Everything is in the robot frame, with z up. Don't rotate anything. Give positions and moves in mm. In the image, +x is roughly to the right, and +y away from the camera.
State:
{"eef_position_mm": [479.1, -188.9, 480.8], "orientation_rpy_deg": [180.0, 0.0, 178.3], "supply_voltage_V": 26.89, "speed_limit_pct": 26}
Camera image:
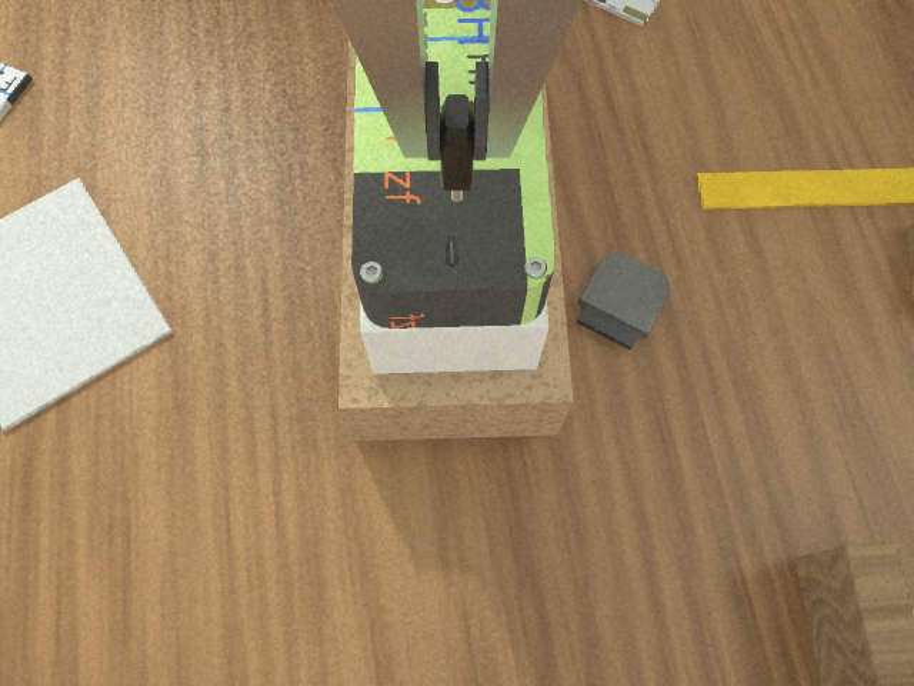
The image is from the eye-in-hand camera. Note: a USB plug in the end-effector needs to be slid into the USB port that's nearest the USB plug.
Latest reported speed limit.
26%

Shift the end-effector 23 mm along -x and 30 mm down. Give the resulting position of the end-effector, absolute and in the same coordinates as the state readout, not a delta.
[456.1, -188.9, 450.8]

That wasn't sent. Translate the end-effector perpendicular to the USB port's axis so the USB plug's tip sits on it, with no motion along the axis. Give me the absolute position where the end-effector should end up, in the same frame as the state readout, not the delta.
[477.7, -187.4, 480.8]
